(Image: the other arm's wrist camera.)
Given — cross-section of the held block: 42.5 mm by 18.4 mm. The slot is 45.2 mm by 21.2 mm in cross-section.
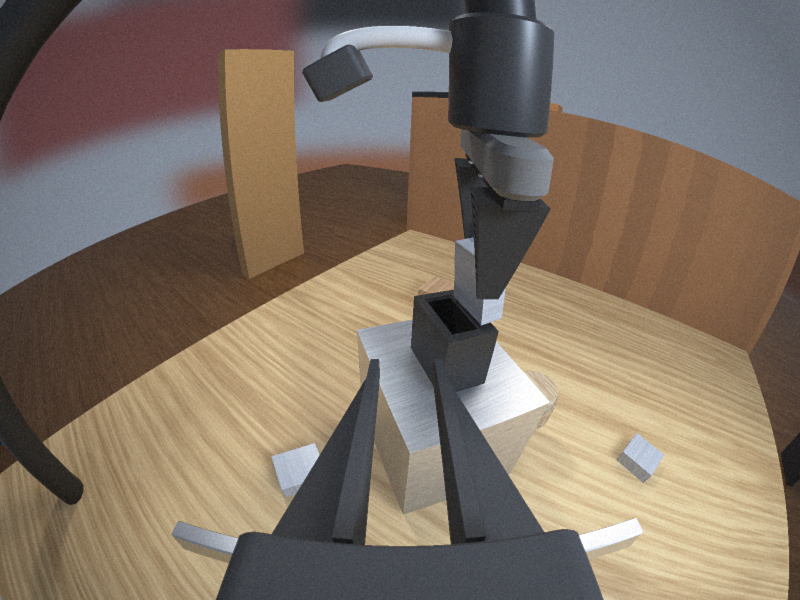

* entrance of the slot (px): (451, 312)
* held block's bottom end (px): (476, 307)
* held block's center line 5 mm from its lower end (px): (477, 302)
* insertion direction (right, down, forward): [-0.03, 0.84, 0.54]
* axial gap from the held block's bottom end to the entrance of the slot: 3.2 mm
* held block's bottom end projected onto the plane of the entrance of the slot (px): (476, 310)
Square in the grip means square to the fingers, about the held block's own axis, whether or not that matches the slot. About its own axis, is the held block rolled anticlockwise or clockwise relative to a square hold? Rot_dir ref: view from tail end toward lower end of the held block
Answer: anticlockwise
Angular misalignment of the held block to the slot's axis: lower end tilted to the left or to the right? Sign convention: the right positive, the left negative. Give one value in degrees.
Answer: 5.1
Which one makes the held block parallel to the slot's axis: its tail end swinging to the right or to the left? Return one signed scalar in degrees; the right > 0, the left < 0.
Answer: 5.1
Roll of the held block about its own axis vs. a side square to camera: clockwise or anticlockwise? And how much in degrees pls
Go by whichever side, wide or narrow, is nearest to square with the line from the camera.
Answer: anticlockwise, 34.2°
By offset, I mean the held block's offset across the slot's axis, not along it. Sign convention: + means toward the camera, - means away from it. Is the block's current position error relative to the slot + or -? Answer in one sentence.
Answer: The error is -.
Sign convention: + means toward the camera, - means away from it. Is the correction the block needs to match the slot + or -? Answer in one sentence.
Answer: The correction is +.
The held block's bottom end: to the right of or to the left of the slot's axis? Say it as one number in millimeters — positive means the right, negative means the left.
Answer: 18.6
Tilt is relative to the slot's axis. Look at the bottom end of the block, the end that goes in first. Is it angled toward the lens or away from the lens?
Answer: away
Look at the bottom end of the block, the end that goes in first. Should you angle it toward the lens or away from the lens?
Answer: toward
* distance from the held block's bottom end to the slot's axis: 20.4 mm
